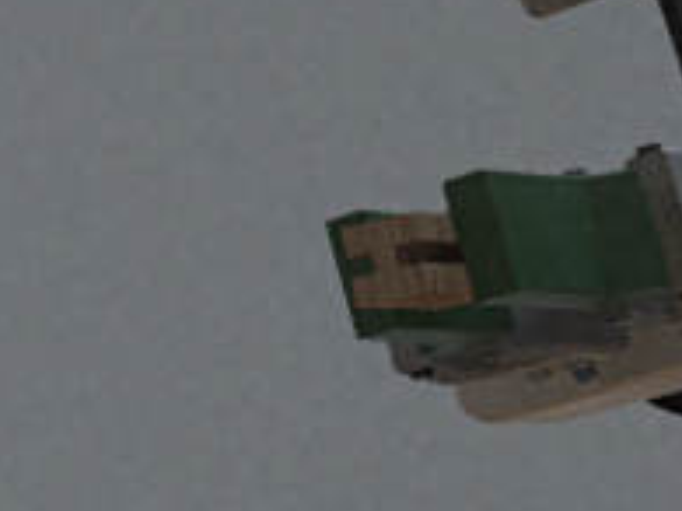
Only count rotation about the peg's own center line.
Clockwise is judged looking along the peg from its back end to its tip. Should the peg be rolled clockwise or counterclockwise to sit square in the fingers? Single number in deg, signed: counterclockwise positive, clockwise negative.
-4.9
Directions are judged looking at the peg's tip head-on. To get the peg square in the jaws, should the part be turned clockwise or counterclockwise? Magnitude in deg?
counterclockwise, 4.9°
